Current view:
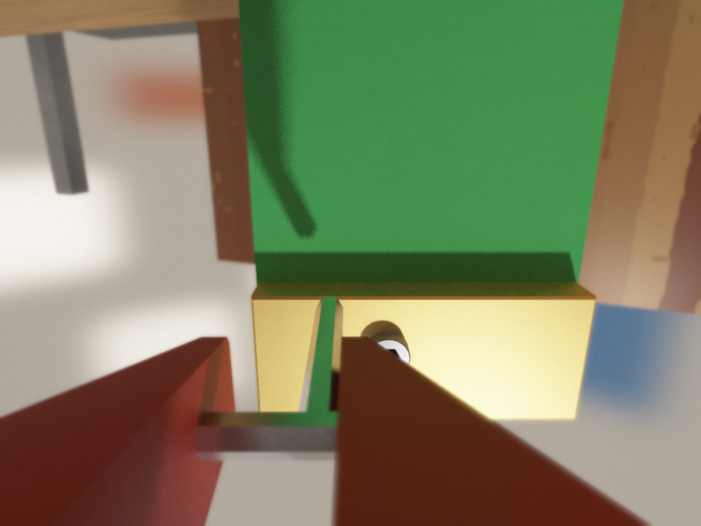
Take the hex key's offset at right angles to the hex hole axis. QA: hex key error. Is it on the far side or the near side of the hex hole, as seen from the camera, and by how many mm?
Near side, 16.4 mm

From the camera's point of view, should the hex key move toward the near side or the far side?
Toward the far side.

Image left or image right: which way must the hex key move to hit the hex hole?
Image right

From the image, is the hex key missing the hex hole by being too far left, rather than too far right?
Yes

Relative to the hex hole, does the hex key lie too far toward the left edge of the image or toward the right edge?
It lies too far toward the left edge.
